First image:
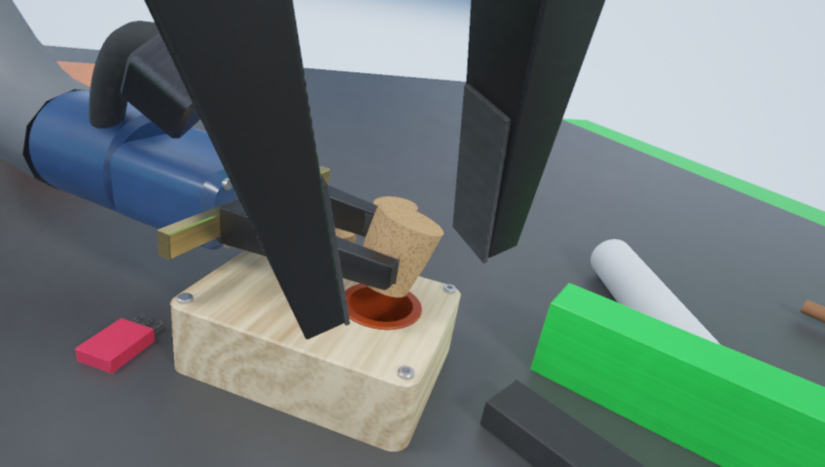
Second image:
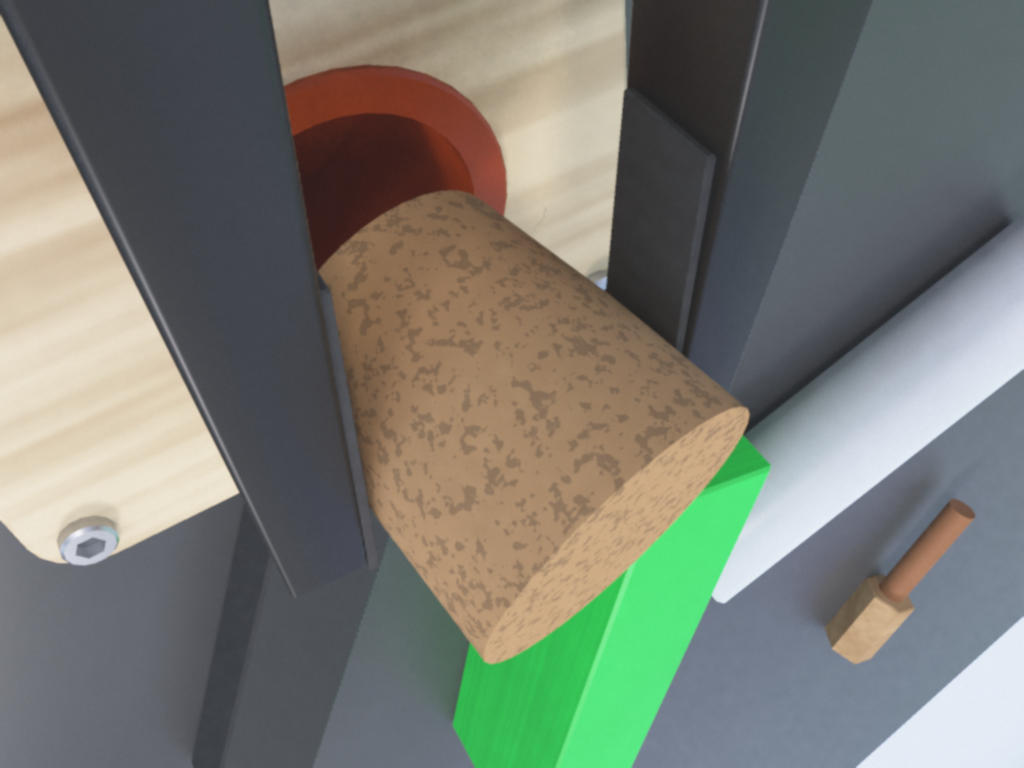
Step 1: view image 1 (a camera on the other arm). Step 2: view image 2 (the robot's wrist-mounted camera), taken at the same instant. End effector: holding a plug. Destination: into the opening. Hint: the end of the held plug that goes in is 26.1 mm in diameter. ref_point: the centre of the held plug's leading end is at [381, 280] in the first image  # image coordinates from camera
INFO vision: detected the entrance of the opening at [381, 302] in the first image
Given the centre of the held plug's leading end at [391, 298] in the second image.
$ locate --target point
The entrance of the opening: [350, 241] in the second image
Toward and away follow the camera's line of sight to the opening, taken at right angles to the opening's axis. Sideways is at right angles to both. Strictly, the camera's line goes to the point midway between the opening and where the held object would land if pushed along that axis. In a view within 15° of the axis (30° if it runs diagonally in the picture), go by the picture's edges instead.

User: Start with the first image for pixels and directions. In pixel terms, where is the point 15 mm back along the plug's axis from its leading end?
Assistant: [396, 248]
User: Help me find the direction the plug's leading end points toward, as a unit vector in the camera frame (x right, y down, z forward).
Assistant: [-0.41, 0.87, 0.28]
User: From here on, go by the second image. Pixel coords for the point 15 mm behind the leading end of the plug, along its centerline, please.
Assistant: [504, 416]
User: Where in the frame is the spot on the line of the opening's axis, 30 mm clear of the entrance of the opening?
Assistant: [504, 459]
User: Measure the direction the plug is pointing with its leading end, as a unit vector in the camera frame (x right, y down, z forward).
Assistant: [-0.65, -0.67, 0.35]
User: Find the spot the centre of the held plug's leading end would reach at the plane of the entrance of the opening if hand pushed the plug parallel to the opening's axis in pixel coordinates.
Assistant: [346, 233]
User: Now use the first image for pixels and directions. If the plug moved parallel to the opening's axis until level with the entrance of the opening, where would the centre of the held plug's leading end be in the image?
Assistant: [378, 302]
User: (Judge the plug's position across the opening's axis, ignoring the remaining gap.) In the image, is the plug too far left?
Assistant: Yes
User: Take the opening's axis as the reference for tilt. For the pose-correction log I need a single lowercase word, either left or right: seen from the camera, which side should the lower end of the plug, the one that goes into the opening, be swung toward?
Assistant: right
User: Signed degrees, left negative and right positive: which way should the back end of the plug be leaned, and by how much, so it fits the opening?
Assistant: -16°
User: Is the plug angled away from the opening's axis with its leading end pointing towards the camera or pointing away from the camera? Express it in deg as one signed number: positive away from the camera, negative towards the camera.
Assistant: -7
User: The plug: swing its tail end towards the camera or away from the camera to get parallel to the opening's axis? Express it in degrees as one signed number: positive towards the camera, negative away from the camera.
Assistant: 7
